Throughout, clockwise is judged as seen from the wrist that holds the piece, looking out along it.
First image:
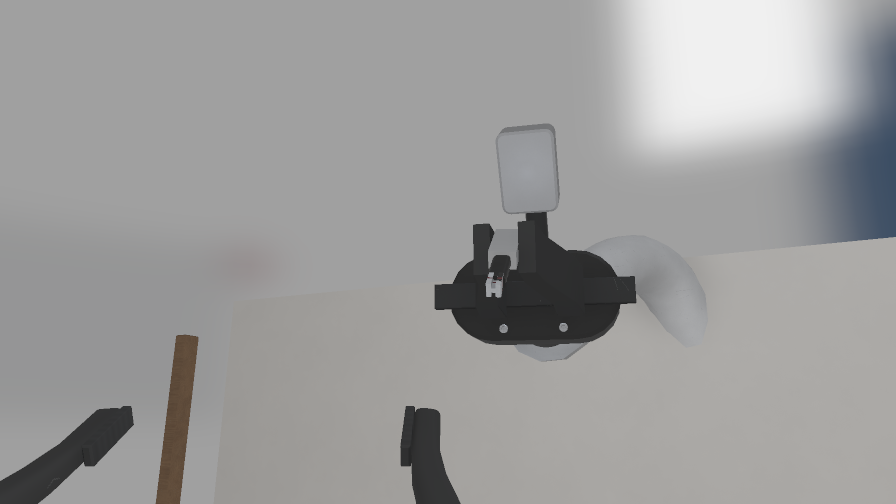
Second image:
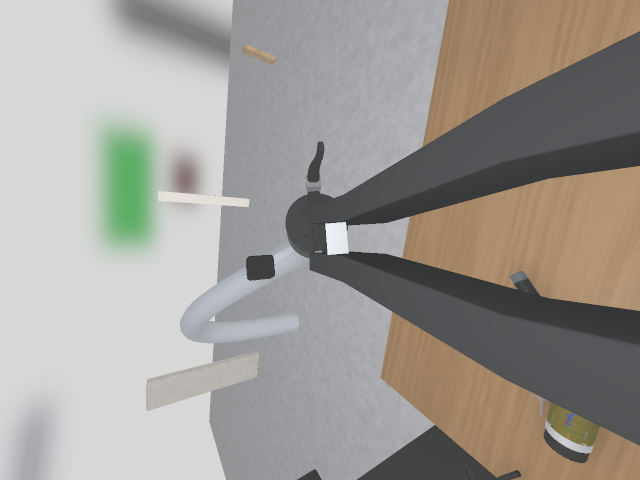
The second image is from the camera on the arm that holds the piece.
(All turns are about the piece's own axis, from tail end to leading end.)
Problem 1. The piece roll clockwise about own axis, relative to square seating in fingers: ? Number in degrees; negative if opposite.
-4.6
